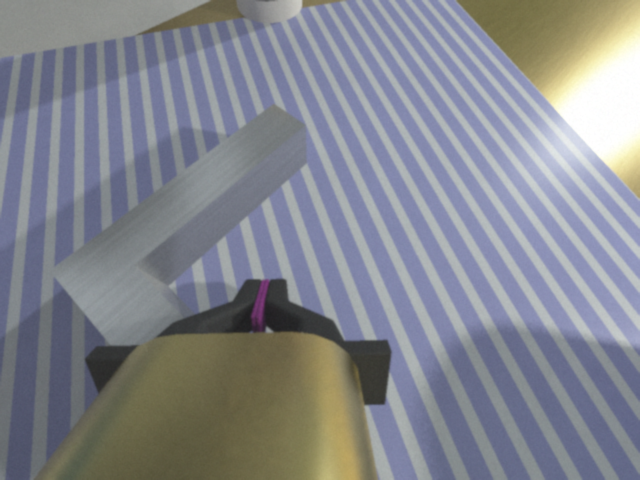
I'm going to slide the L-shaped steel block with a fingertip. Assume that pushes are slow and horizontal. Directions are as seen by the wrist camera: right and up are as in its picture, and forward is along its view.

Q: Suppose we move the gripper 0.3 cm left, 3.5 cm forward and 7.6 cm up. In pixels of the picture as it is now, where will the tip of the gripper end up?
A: (272, 147)

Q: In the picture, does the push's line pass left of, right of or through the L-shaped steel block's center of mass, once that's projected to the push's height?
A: Right of it

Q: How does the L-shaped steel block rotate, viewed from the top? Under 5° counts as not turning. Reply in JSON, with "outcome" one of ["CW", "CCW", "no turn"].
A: {"outcome": "CCW"}

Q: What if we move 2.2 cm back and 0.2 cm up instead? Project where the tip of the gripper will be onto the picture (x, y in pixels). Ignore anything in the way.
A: (255, 297)

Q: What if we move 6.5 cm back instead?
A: (213, 345)
